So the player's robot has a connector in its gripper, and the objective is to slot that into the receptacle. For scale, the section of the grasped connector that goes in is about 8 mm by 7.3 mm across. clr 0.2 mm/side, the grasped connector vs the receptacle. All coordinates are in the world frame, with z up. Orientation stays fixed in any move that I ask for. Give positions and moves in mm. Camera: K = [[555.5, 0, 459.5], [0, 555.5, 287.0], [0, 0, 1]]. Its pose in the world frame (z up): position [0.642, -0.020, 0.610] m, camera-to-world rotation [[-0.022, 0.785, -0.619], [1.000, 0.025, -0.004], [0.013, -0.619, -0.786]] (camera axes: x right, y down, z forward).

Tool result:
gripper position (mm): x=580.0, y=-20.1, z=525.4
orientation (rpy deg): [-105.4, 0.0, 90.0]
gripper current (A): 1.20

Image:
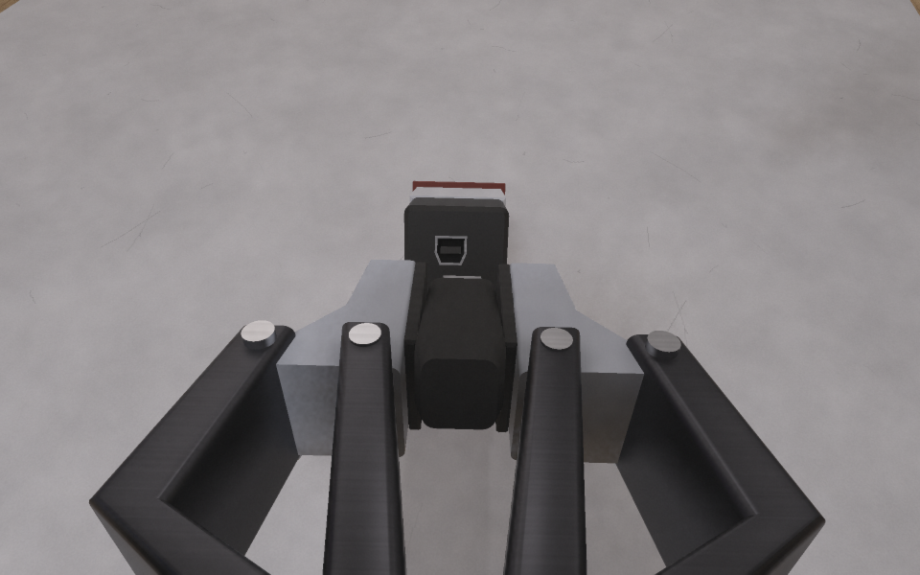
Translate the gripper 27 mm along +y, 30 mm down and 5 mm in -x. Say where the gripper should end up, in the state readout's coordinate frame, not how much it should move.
x=575.0, y=6.9, z=495.4
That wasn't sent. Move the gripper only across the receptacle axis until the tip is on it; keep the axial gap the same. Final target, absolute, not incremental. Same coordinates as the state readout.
x=581.5, y=-23.9, z=523.4
